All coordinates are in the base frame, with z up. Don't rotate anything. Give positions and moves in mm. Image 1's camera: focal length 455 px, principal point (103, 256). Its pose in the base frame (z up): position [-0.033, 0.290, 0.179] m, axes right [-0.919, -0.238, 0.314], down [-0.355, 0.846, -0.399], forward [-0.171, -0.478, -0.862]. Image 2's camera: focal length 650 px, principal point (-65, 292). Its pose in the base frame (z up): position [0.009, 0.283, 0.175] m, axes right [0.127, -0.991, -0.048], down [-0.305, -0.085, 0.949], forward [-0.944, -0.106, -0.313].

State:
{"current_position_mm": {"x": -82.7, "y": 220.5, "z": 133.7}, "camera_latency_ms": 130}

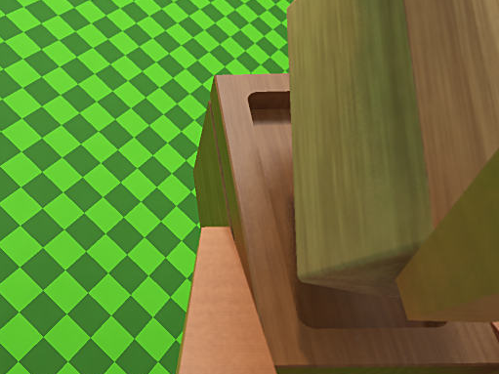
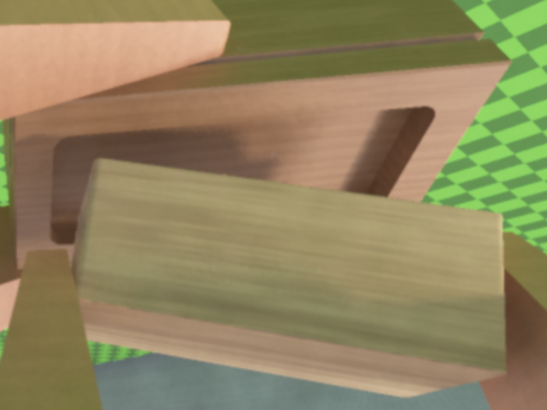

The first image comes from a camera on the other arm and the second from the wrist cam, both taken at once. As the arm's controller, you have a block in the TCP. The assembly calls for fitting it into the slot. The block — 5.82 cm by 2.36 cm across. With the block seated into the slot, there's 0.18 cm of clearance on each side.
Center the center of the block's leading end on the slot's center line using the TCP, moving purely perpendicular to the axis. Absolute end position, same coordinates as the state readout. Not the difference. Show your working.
Now at {"x": -82.7, "y": 220.5, "z": 133.7}
Move by {"x": -2.7, "y": 2.0, "z": 1.0}
x: -82.7 - 2.7 = -85.4
y: 220.5 + 2.0 = 222.5
z: 133.7 + 1.0 = 134.7
Answer: {"x": -85.4, "y": 222.5, "z": 134.7}
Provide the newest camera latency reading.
130 ms
